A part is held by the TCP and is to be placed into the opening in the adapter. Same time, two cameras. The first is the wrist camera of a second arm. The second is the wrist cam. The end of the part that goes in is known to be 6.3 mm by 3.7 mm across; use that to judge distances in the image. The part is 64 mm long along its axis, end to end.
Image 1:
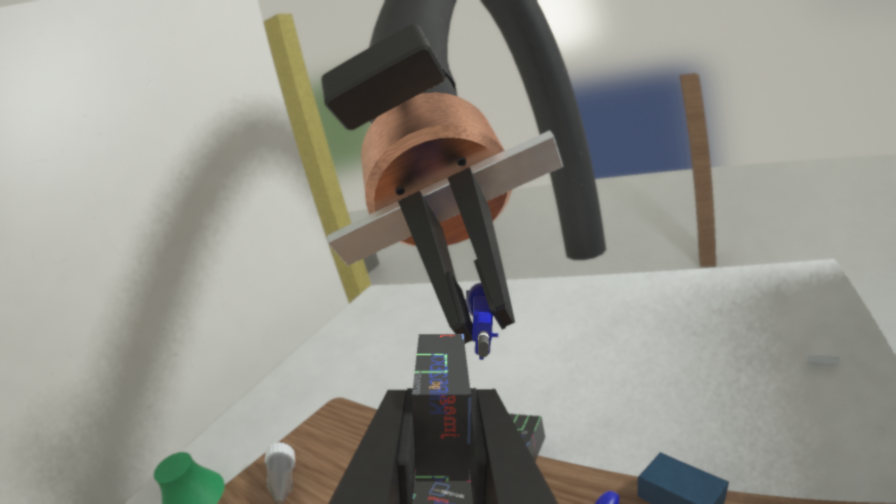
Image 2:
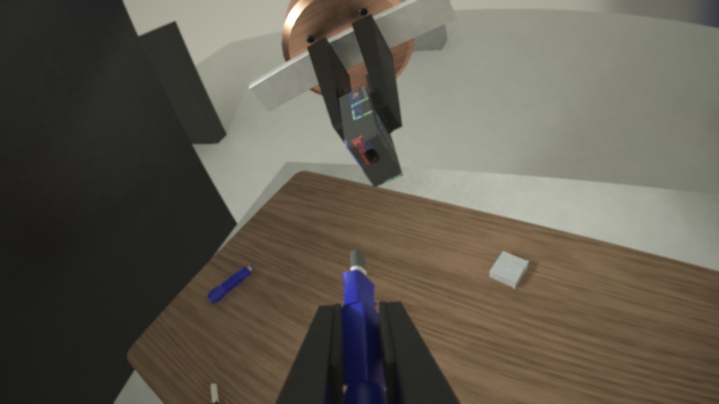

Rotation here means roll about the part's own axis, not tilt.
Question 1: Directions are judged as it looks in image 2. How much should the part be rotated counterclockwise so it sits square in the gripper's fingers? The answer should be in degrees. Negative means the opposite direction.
-27

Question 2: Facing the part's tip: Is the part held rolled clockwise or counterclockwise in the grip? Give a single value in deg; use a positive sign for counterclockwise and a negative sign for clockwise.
-27
